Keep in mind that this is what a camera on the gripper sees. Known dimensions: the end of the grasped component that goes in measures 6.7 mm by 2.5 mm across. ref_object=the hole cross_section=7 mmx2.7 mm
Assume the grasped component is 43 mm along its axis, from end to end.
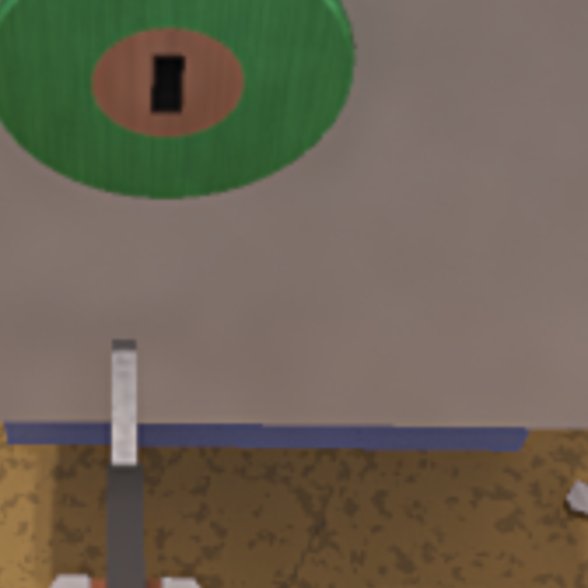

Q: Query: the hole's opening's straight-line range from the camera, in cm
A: 12.0 cm
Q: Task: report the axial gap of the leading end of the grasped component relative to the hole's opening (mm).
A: 0.2 mm
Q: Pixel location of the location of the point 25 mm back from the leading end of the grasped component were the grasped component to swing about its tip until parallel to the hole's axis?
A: (119, 549)
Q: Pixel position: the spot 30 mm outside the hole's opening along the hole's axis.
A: (165, 392)
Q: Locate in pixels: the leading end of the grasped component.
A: (124, 344)
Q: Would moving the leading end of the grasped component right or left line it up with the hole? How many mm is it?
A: Right, 3.8 mm
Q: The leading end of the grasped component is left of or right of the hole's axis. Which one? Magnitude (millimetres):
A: Left, 3.8 mm
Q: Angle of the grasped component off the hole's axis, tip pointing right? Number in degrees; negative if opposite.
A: -1
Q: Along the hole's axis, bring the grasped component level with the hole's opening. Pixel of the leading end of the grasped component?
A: (124, 343)
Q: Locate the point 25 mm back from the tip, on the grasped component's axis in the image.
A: (124, 549)
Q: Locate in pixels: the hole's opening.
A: (167, 84)
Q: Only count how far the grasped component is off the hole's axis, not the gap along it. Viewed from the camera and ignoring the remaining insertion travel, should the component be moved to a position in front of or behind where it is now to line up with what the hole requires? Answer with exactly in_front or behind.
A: in_front
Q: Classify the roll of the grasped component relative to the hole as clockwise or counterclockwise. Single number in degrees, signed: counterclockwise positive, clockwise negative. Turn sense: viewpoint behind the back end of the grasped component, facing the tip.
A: -1
